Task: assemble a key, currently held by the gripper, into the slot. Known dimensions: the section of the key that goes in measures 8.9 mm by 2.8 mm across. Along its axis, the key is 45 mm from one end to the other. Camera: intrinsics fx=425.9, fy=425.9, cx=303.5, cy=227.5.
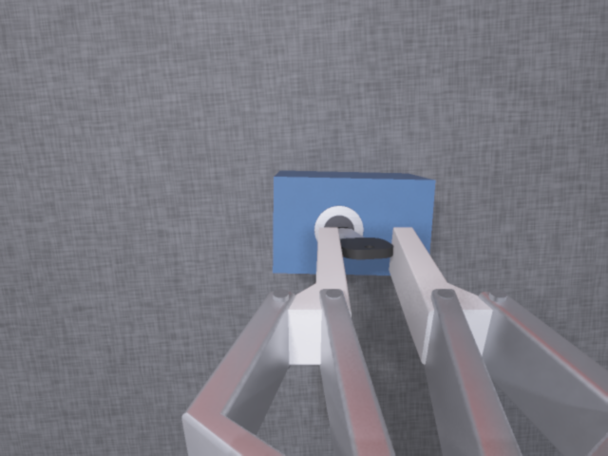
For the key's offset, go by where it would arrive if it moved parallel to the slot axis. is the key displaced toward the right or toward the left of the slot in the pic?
toward the right

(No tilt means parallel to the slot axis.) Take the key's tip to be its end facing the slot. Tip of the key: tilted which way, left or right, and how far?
11° to the left

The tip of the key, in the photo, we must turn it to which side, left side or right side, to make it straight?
right

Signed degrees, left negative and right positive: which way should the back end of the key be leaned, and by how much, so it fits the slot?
-11°
